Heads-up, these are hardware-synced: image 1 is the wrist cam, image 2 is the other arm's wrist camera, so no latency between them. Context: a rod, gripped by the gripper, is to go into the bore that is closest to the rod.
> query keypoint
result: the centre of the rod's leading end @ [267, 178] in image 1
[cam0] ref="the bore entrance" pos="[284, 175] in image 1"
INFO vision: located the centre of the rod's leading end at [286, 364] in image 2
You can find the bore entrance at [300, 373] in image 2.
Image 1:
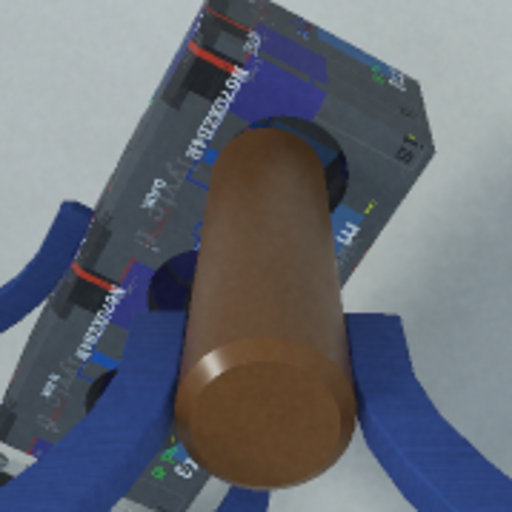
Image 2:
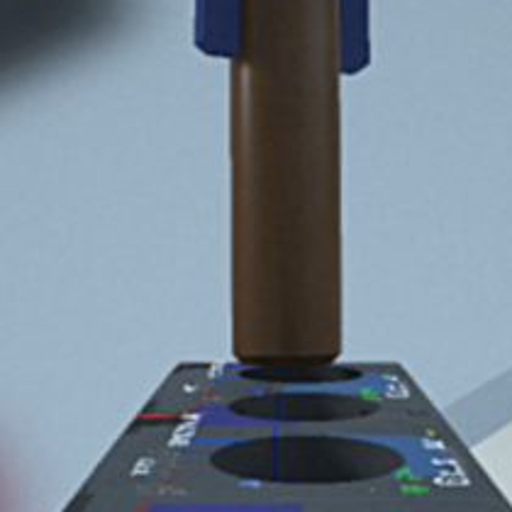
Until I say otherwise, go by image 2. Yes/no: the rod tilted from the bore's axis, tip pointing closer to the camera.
Yes
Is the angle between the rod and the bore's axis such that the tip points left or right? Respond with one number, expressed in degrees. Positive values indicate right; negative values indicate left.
0
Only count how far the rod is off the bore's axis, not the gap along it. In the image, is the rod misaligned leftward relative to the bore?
Yes
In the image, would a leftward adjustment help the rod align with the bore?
No
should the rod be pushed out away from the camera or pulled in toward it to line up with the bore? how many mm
pushed out away from the camera, 1.4 mm
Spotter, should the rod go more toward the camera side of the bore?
No
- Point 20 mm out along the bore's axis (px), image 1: [280, 222]
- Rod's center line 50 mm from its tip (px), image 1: [266, 290]
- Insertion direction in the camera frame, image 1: [0.06, -0.55, 0.83]
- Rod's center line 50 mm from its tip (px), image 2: [285, 111]
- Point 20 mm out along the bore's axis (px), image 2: [301, 271]
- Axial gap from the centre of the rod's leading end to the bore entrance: 2.0 mm
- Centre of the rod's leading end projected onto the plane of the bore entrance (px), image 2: [286, 374]
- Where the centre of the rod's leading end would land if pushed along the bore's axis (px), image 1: [268, 174]
